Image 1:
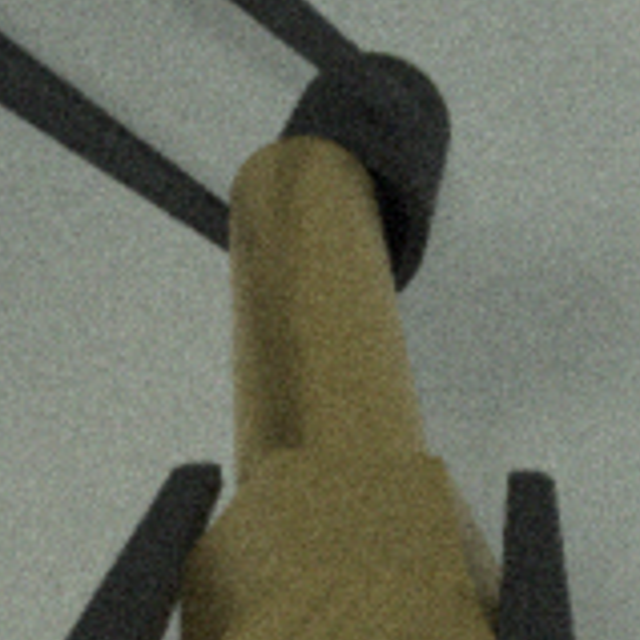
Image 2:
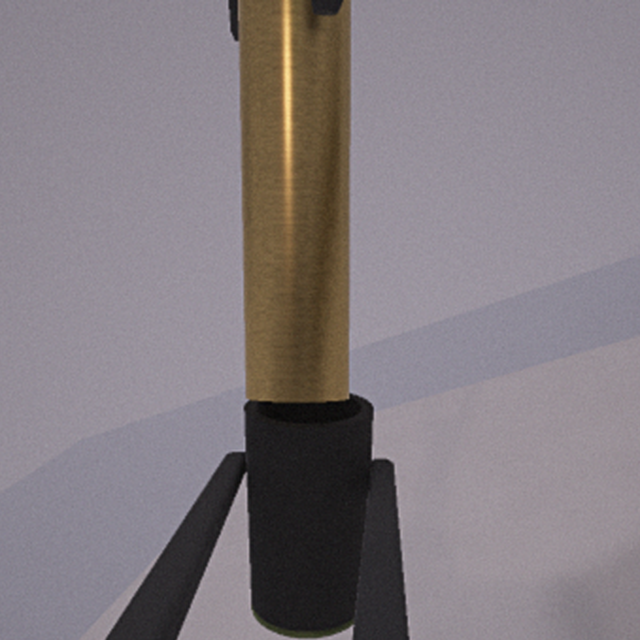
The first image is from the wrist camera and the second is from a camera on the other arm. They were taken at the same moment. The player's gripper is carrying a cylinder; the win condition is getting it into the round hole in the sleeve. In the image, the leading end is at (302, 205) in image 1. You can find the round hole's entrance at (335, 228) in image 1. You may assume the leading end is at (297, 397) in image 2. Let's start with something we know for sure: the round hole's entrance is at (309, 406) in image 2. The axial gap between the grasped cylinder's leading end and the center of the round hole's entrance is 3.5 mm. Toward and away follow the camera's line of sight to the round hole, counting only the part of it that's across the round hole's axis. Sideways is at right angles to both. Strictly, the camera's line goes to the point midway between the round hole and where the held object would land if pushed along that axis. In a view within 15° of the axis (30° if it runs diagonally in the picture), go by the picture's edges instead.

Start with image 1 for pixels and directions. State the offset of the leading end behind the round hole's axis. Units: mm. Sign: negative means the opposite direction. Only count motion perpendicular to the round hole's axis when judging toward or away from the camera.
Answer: -2.5

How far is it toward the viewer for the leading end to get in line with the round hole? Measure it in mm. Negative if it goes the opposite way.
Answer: -2.5

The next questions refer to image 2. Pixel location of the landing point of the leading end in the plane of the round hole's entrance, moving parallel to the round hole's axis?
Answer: (297, 415)

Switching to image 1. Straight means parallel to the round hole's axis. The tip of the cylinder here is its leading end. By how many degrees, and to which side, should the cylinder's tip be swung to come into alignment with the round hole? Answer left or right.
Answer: 13 degrees, right

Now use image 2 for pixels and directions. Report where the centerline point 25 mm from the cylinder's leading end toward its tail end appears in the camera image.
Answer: (296, 261)

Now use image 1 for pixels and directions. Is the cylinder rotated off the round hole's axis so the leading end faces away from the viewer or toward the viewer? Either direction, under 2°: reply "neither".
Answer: neither

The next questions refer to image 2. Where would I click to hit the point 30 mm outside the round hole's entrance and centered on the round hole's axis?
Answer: (309, 249)

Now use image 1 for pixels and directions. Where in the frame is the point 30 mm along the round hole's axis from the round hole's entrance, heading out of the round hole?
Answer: (300, 317)

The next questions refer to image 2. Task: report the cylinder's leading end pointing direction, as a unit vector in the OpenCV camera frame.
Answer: [-0.01, 0.99, 0.16]

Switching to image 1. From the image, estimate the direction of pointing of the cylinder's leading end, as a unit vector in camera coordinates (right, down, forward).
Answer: [-0.15, -0.59, 0.80]

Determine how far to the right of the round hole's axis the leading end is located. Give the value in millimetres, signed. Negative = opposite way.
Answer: -5.2

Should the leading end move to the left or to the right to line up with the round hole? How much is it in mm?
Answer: 5.2 mm right

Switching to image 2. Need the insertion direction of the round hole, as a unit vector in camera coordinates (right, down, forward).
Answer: [-0.04, 0.93, 0.37]

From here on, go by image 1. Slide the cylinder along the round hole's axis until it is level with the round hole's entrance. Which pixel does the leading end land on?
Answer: (306, 196)

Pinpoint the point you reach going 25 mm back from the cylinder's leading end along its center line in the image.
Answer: (313, 295)
